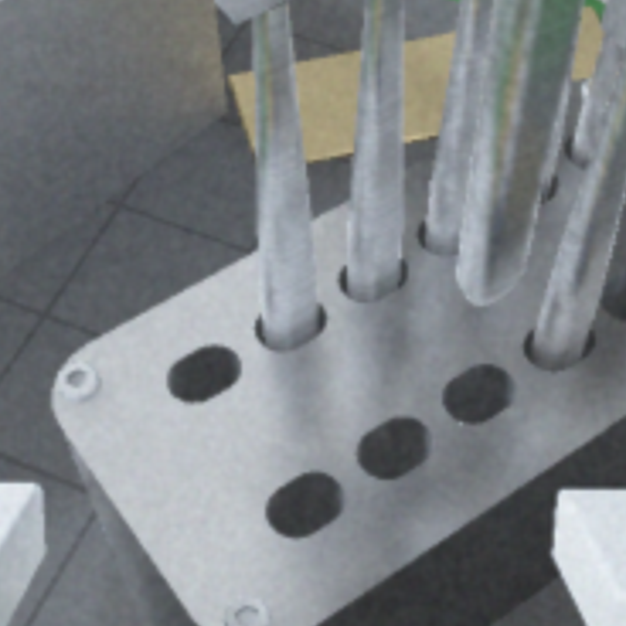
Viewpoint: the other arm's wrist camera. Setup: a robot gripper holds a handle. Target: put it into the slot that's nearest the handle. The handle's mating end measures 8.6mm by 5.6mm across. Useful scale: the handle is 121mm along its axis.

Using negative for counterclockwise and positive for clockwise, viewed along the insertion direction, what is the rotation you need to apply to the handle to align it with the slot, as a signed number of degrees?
-7°
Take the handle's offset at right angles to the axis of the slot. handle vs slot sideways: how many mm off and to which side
2 mm, left
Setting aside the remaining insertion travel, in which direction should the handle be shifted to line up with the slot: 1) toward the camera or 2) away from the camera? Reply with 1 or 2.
2
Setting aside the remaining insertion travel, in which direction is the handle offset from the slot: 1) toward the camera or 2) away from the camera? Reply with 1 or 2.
1
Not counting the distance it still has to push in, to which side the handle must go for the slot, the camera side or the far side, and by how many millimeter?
To the far side, 4 mm.
